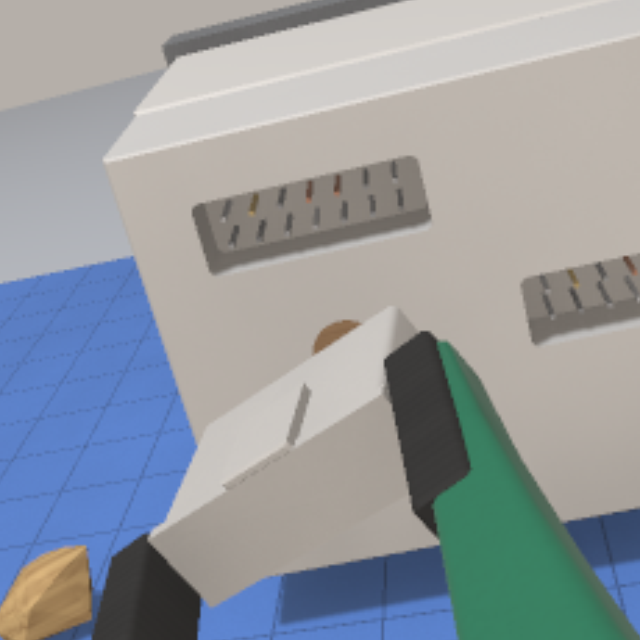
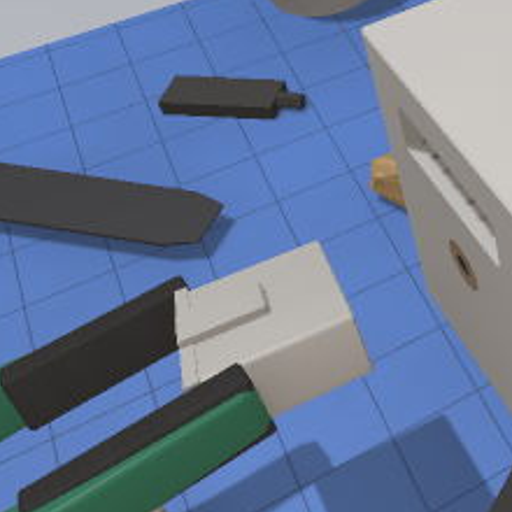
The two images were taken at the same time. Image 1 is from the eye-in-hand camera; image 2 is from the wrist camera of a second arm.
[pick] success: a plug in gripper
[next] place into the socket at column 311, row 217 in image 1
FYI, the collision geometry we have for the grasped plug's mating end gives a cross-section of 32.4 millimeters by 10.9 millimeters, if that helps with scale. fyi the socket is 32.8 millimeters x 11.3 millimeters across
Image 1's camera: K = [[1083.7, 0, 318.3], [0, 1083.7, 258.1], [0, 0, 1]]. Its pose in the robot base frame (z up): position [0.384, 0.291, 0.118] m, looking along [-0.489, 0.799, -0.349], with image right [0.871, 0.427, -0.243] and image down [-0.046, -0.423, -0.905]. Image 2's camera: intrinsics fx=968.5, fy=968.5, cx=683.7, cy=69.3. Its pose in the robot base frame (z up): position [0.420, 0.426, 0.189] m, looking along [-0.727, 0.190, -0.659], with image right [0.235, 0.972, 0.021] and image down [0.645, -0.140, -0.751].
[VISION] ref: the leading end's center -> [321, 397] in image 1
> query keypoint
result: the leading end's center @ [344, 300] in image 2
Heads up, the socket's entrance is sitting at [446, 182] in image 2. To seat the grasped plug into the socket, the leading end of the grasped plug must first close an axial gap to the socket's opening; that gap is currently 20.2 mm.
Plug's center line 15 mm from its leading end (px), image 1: [303, 462]
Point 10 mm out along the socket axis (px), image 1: [308, 242]
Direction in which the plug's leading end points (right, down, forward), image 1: [0.14, -0.39, 0.91]
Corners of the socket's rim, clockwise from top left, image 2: [395, 101], [492, 223], [500, 270], [407, 148]
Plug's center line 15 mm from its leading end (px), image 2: [251, 340]
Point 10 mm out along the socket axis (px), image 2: [388, 211]
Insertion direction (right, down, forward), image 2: [0.79, -0.39, 0.47]
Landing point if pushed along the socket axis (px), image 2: [454, 242]
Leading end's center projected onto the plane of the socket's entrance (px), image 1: [325, 331]
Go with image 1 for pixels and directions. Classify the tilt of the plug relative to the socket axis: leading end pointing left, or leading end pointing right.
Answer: Right
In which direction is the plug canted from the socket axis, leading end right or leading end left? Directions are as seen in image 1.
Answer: Right
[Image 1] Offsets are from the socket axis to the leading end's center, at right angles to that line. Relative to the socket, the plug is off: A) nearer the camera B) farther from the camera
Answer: B
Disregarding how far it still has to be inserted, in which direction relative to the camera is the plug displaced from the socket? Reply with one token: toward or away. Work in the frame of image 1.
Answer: away
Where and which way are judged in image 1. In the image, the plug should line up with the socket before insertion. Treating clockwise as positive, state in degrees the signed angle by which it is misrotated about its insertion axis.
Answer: -25°
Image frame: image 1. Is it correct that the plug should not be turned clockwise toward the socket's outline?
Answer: No
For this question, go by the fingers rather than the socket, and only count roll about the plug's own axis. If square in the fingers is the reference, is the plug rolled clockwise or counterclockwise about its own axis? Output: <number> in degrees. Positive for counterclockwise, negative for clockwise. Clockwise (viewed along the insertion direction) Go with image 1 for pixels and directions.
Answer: 0
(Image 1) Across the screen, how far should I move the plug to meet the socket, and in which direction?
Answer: 3.4 mm to the left
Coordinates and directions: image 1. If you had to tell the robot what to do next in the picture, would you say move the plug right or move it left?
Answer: I'd say move it left.
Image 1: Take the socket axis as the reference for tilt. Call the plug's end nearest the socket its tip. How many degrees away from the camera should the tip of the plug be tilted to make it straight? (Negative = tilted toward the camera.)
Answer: 2°
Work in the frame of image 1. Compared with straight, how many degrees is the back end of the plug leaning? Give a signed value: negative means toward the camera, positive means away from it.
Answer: +2°
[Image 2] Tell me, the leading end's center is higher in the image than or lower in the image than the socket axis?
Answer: Lower
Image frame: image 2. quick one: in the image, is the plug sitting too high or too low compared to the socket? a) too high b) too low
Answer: b
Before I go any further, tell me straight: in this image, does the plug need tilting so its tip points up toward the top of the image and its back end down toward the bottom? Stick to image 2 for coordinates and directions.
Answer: Yes
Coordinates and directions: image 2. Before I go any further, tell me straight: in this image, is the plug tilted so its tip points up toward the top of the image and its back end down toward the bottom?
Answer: No
